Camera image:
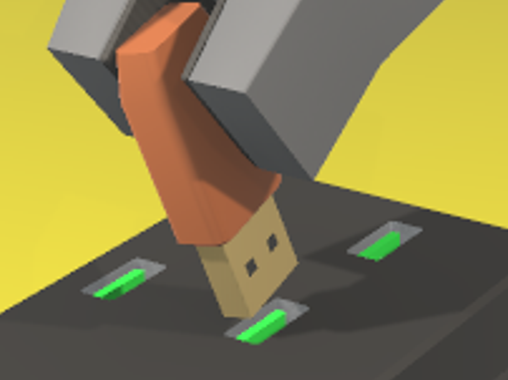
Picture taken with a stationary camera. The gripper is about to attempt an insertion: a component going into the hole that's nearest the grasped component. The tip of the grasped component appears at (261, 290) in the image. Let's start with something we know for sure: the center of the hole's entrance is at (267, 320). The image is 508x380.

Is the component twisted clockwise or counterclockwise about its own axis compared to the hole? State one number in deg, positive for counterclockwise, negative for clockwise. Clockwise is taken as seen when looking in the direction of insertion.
0
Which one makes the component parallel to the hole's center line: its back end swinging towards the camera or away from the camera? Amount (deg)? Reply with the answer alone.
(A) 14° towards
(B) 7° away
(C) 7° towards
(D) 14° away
B
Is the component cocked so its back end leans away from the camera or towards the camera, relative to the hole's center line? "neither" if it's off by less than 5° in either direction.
towards
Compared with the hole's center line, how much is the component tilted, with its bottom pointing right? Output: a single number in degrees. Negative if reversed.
19
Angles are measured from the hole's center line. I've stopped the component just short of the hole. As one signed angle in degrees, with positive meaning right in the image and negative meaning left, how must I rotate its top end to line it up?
19°
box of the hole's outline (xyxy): [222, 297, 311, 345]
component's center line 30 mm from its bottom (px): (182, 89)
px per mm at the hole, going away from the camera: 3.5
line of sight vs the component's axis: 60°
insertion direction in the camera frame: [0.00, 0.93, 0.37]
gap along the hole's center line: 4.3 mm
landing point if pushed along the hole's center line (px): (261, 321)
